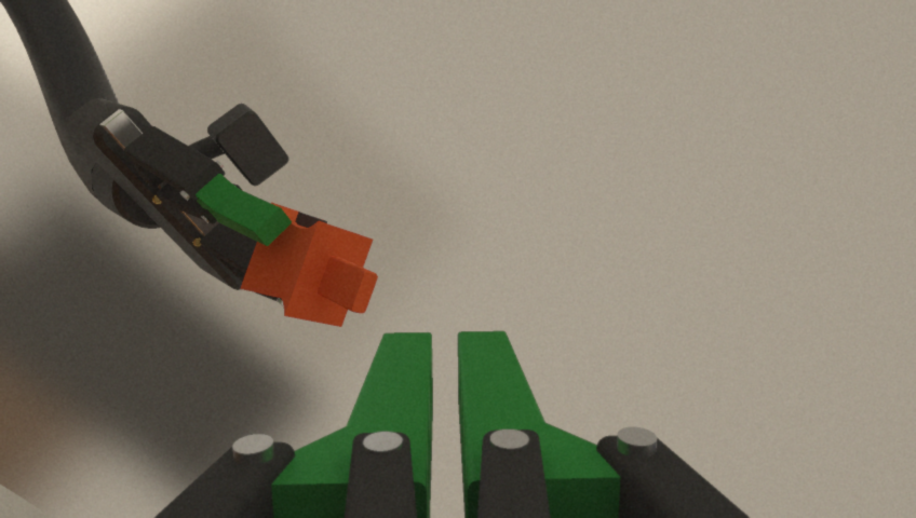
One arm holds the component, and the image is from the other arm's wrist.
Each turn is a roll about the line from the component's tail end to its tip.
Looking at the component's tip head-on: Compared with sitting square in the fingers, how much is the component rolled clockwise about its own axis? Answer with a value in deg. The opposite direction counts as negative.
-29.9
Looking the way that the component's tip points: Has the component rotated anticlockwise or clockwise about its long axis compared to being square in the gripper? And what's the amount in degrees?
29.9° clockwise
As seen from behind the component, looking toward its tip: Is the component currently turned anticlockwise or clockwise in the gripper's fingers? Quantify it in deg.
29.9° clockwise
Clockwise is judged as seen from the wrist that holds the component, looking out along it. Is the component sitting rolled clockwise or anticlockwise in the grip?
Clockwise
